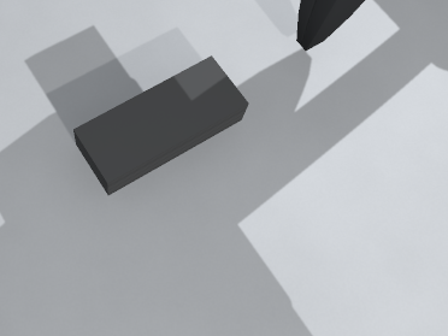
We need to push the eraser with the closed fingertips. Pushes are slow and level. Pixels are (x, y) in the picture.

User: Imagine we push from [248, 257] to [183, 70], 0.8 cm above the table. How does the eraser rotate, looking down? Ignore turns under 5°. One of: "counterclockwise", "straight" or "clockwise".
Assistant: counterclockwise
